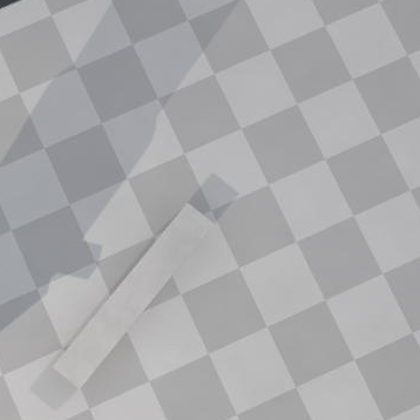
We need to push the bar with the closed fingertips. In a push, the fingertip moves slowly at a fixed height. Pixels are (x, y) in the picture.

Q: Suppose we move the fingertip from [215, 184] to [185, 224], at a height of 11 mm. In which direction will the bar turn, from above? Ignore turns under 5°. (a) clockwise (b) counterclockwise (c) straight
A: c
